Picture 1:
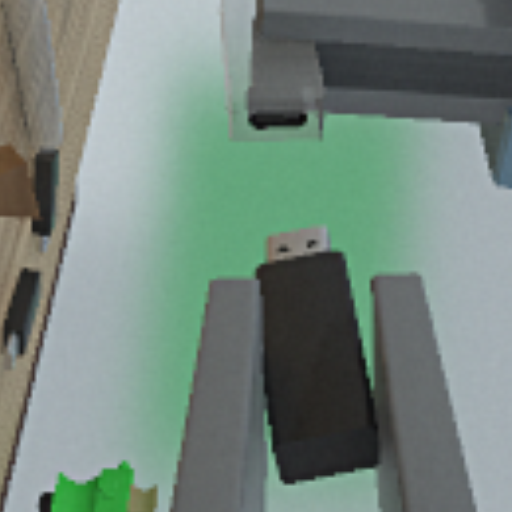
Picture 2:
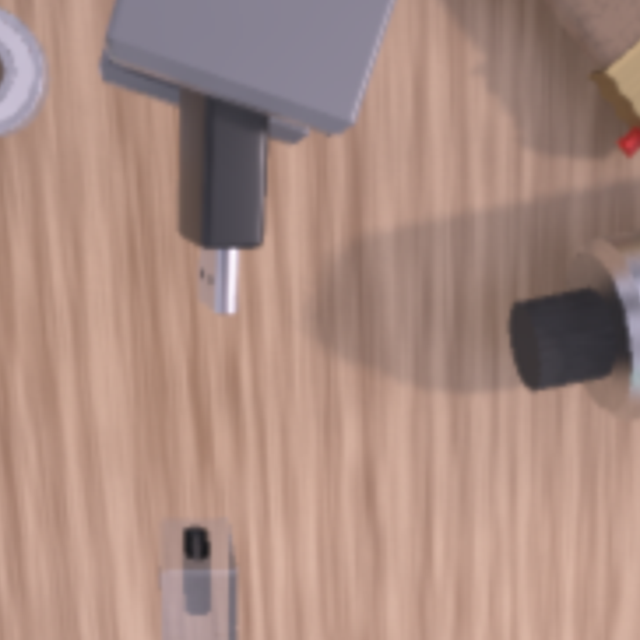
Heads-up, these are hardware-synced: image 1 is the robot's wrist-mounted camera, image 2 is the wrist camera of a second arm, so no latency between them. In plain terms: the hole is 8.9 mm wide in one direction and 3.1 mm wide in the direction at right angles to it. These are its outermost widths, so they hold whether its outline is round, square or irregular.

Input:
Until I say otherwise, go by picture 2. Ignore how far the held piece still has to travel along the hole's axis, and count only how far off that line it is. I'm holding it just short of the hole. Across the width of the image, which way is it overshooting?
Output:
To the right.
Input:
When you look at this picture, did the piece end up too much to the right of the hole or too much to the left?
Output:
right
